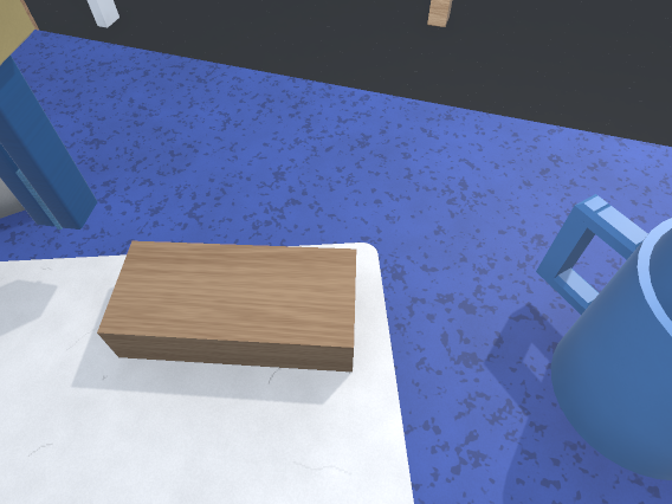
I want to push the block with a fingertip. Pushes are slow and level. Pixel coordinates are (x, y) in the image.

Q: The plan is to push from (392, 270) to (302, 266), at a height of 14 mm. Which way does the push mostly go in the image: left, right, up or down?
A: left

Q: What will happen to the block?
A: It slides, and turns counterclockwise by about 10° (seen from above).
